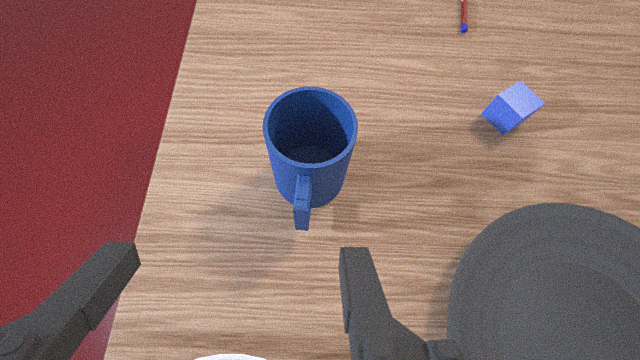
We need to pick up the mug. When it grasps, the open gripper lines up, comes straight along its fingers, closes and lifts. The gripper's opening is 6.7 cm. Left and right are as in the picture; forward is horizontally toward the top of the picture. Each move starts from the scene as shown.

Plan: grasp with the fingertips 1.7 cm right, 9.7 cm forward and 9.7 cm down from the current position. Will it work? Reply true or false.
false

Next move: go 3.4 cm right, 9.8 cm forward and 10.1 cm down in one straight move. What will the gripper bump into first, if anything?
The mug

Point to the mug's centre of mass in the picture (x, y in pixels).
(309, 163)

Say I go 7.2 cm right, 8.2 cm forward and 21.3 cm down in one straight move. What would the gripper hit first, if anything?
The mug

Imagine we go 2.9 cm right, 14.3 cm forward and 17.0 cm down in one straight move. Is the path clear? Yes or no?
No

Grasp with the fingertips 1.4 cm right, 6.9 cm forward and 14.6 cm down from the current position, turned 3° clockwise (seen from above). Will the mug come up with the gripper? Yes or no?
Yes

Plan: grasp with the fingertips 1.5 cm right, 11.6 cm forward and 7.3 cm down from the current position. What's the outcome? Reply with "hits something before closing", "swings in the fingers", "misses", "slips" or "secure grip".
misses

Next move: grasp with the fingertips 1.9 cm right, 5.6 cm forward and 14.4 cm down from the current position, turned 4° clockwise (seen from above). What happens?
It's held firmly, and lifts cleanly.

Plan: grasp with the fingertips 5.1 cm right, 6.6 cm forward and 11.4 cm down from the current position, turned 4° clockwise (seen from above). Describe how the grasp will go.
A finger hits the mug on the way in.

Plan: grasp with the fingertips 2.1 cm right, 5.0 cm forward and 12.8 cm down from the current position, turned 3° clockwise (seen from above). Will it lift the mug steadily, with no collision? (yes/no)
yes

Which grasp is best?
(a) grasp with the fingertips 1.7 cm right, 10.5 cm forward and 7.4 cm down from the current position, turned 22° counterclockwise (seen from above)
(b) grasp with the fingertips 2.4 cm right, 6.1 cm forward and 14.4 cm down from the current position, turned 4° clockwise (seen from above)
(b)
